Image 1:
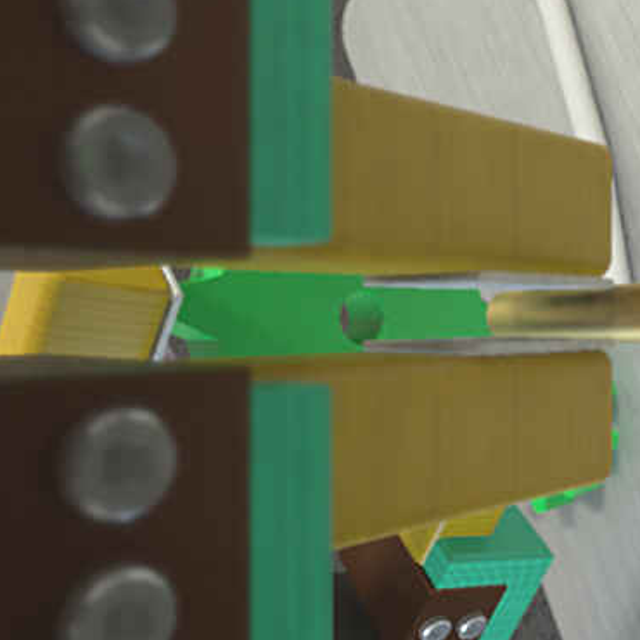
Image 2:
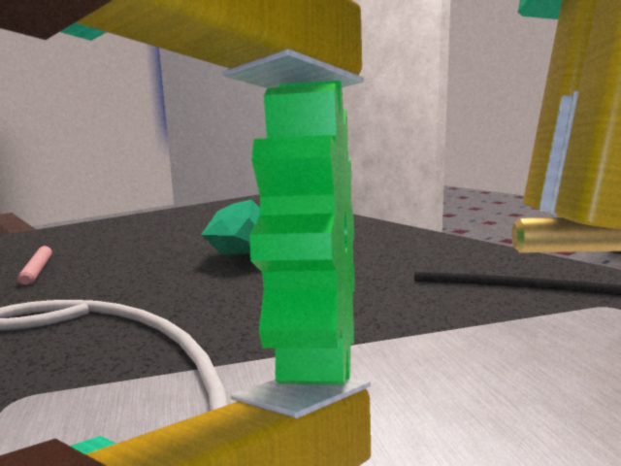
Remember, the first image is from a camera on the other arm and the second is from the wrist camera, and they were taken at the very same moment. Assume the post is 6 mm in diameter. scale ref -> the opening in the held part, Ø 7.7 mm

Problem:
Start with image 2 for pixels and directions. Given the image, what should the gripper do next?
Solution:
Shift the held part 1.3 mm toward the bottom of the picture. Then slide it straight on.
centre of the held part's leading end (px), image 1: (363, 317)
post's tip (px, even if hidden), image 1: (502, 316)
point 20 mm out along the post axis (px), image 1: (408, 319)
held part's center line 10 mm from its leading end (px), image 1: (329, 319)
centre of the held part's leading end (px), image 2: (345, 232)
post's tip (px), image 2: (514, 235)
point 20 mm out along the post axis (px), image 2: (397, 238)
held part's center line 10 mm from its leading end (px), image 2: (291, 233)
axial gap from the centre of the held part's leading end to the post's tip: 29.3 mm
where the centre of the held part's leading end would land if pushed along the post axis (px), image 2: (514, 228)
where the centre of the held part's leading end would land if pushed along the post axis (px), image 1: (494, 312)
